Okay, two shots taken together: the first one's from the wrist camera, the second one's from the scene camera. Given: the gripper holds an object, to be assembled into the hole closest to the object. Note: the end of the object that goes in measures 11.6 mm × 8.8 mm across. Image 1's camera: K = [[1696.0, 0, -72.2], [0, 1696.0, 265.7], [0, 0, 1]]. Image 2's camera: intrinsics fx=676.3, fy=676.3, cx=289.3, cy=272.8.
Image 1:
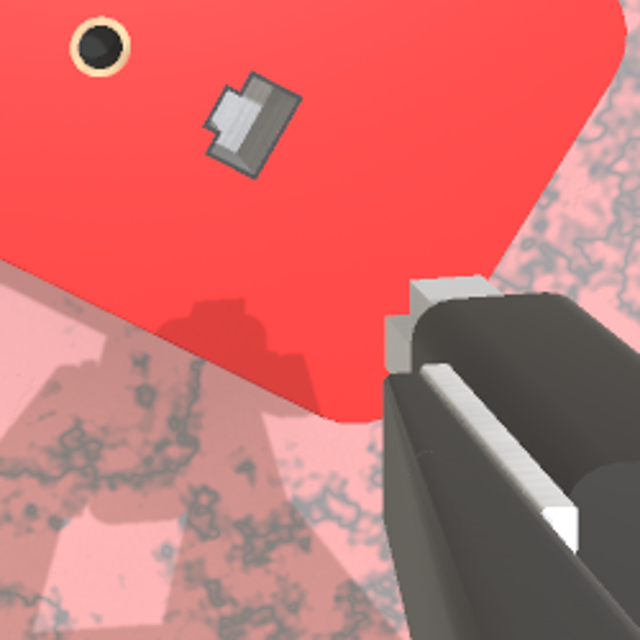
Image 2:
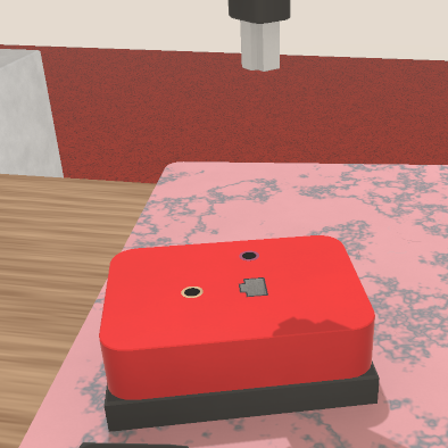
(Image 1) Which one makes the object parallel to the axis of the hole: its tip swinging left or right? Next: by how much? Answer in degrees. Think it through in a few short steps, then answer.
Tip at (443, 336)
30 mm back along its center line: (558, 459)
If it were straight, that would be at (558, 459)
The difference has a component of 0.0 px right
At about 13.16 px/mm, that's 0.0 / 13.16 = 0.0 mm
Its tail end leans asin(0.0 / 30) = 0° that way
Answer: 0°
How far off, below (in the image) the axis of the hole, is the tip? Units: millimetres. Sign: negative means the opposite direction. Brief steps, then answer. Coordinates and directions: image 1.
Tip at (443, 336), hole at (253, 126)
Gap along the axis ≈ 84.8 mm
Pushed straight in, it lands at (270, 150)
Its miss has a component of 24.8 px toward the bottom of the picture
Scale that way ≈ 6.98 px/mm
Offset = 24.8 / 6.98 = 3.6 mm
Answer: 3.6
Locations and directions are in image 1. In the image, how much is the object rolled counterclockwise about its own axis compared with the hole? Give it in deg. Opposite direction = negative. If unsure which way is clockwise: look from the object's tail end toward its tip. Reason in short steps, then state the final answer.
Across its tip, its midline runs from (396, 340) to (491, 333)
Matched to the hole, that would run from (403, 316) to (484, 357)
So it's rolled about 31° counterclockwise
Answer: 31
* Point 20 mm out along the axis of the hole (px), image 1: (281, 155)
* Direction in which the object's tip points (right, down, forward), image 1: [0.00, -0.27, 0.96]
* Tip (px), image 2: (260, 66)
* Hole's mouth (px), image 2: (255, 286)
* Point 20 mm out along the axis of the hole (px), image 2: (254, 241)
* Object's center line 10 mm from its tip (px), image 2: (259, 34)
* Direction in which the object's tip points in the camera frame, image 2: [0.00, 0.86, 0.51]
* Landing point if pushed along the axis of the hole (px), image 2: (265, 288)
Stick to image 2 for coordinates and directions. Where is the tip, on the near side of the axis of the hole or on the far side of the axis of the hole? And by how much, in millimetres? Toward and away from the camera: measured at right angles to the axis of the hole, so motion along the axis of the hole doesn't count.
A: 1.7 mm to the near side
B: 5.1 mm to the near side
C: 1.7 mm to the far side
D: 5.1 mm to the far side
A
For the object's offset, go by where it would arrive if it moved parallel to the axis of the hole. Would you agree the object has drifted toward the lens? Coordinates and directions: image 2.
Yes
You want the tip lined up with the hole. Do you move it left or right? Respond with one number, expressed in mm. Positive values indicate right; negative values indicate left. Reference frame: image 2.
-4.0
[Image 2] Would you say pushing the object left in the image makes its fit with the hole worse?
No
